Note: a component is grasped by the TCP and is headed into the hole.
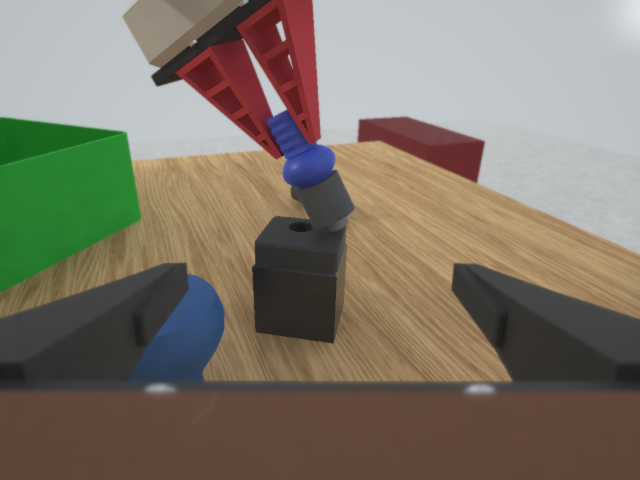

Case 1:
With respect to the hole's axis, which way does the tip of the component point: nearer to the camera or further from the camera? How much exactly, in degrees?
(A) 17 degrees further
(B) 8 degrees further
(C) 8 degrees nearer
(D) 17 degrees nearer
C

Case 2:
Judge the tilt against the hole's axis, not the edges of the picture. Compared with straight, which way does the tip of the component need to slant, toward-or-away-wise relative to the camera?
Away from the camera

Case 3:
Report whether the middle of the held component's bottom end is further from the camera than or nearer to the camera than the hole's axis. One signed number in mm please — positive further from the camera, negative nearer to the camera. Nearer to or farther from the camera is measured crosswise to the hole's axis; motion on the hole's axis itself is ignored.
-9.4

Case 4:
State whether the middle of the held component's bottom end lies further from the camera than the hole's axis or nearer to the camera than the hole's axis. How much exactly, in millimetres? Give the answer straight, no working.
Nearer, 9.4 mm

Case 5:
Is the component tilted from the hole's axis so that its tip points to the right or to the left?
Right

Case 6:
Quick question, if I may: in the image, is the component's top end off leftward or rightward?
It is off 28° leftward.

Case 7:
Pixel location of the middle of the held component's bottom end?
[339, 226]

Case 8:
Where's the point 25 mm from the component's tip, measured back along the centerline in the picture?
[317, 184]

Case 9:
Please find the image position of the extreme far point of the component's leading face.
[339, 222]

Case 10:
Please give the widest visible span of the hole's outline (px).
23 px

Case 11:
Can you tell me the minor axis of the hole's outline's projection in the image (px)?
10 px

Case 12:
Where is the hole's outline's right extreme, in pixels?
[312, 226]

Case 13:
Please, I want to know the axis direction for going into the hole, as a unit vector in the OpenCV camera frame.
[-0.02, 0.90, 0.44]

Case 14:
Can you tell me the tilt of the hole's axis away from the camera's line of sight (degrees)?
66 degrees

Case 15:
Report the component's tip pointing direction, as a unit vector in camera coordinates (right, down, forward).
[0.44, 0.85, 0.28]

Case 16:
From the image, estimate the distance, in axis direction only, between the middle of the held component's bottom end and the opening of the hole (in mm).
5.0 mm

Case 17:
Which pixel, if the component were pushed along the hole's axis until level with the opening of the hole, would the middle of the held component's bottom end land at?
[338, 234]
